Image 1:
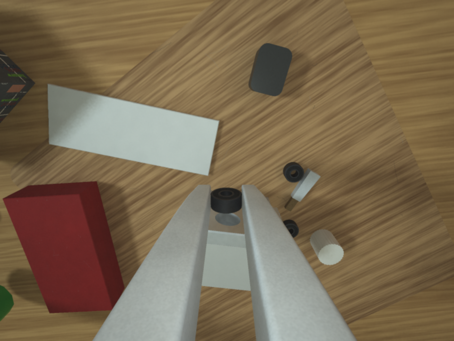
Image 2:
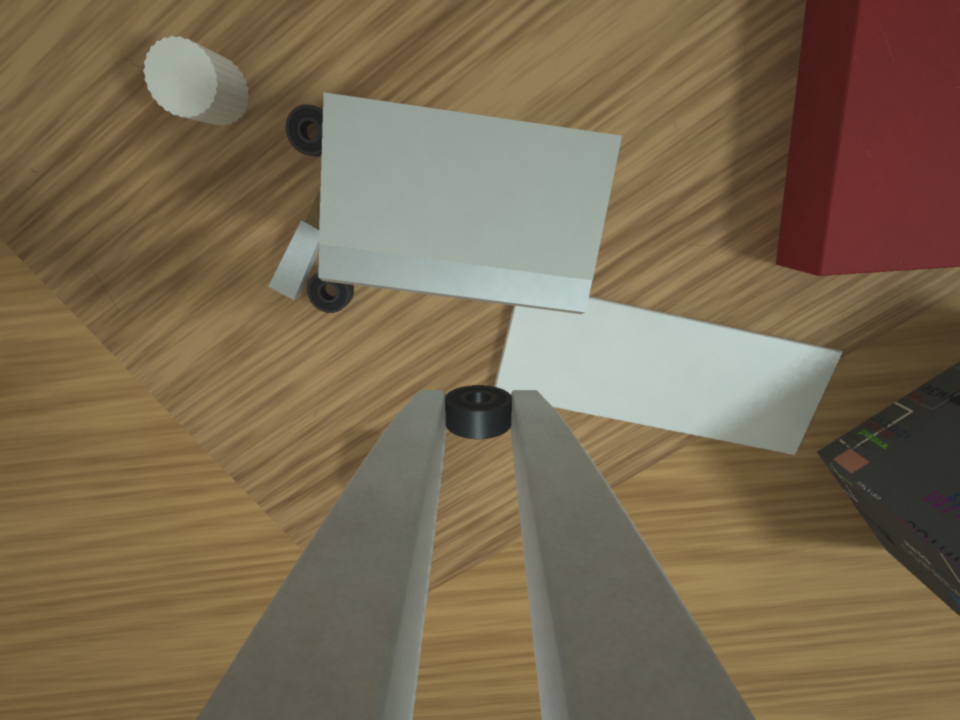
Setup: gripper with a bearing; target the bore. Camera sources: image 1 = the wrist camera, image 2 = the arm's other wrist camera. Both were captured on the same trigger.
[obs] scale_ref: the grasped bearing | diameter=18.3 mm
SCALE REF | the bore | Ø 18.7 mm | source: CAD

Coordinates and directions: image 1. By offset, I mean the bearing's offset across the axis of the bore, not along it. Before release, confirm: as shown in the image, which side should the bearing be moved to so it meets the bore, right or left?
Right
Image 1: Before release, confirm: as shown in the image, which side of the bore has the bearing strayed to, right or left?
Left
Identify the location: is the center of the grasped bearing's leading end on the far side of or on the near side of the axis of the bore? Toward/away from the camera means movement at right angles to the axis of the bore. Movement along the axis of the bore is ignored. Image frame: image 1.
near side
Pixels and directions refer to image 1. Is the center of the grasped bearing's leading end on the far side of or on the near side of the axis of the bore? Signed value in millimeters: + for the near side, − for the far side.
27.5
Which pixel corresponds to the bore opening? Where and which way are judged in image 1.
[227, 218]
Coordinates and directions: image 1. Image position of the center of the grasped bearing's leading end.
[226, 205]
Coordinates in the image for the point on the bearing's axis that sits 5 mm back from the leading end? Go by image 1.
[226, 198]
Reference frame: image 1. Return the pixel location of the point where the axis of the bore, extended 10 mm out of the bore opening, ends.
[229, 206]
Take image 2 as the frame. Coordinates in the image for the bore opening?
[475, 288]
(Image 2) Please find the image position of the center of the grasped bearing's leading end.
[478, 397]
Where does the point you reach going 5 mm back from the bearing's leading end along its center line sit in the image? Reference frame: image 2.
[478, 414]
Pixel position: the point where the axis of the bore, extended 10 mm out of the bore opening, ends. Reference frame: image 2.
[471, 320]
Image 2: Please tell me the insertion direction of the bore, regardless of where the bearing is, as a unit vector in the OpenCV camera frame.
[0.13, -0.94, -0.32]
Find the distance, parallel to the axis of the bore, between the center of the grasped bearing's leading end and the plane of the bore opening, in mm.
24.4 mm
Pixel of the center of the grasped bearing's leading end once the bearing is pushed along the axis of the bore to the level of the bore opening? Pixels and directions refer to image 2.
[490, 310]
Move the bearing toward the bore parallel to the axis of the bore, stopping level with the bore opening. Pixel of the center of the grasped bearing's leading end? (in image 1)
[221, 240]
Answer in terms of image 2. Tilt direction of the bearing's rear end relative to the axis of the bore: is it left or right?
right
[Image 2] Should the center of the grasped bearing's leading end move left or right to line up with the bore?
left
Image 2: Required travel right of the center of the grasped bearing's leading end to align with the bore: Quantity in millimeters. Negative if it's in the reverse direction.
-5.1
